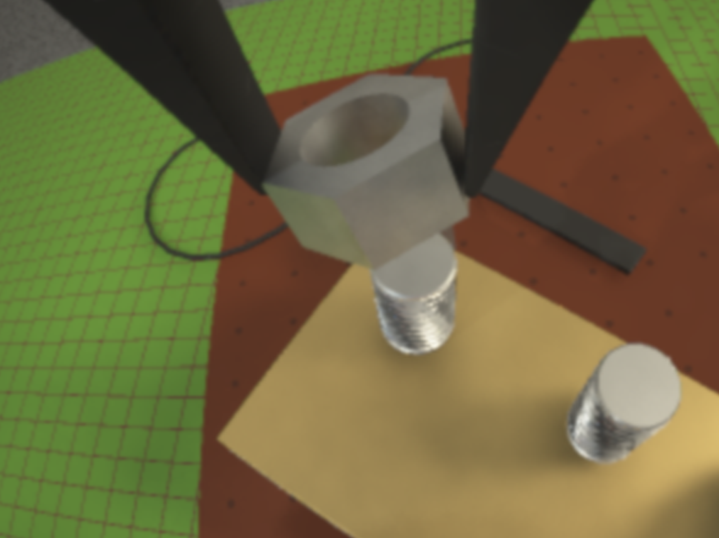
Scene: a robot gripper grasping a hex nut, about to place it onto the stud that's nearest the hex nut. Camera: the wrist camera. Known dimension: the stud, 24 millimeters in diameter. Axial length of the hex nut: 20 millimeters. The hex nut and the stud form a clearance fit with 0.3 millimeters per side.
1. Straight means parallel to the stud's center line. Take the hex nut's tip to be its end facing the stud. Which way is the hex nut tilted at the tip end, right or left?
Right
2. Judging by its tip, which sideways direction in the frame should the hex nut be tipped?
Left
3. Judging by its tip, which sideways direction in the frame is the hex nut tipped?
Right
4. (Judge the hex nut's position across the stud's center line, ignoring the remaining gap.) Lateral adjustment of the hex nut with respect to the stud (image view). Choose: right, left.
Right
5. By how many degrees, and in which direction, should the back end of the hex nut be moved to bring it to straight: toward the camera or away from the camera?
12°, toward the camera
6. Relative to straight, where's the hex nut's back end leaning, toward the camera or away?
It's leaning away from the camera.
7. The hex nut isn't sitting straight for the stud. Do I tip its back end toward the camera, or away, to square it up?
Toward
